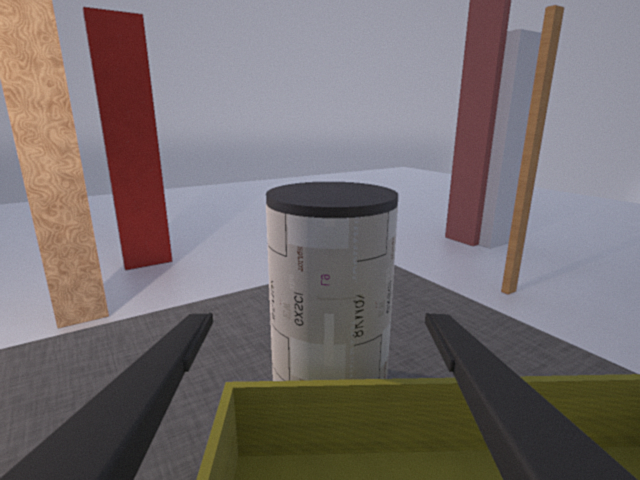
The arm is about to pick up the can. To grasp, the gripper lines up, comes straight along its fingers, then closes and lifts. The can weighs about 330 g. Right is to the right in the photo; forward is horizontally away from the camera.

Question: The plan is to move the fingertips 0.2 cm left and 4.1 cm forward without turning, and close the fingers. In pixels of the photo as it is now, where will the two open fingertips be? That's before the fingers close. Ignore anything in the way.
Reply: (230, 277) and (401, 277)

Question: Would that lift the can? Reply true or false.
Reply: true
